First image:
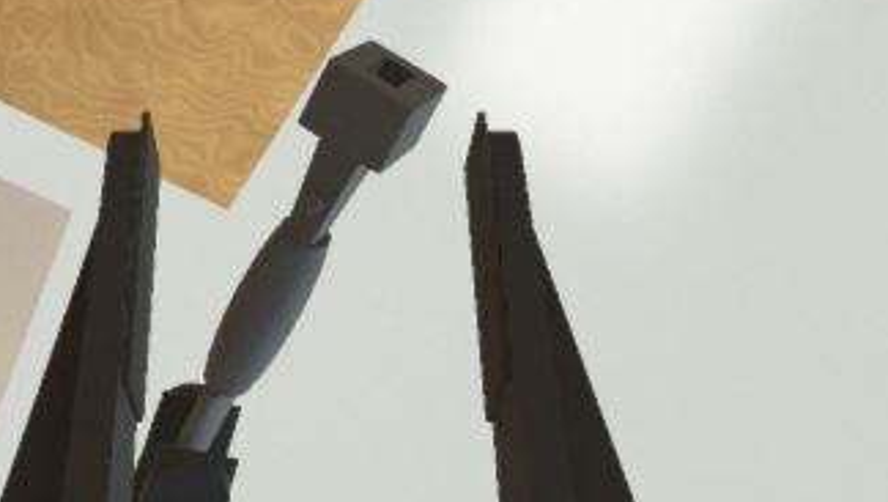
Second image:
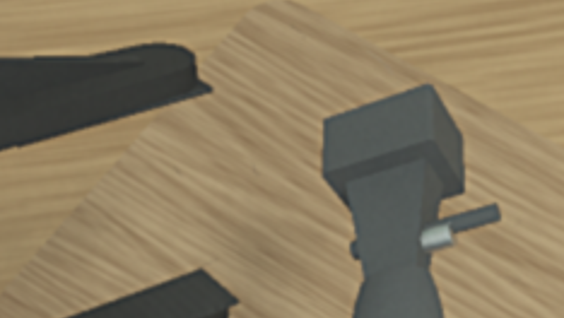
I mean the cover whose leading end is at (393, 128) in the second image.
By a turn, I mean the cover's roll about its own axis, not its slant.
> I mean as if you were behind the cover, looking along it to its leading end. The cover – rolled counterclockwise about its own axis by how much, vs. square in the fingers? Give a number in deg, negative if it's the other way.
25

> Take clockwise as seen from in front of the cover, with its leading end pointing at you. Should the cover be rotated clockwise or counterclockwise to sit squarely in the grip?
Counterclockwise

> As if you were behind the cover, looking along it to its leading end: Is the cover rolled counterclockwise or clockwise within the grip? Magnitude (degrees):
25 degrees counterclockwise

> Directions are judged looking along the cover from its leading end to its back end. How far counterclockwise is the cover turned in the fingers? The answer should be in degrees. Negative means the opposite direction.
-25
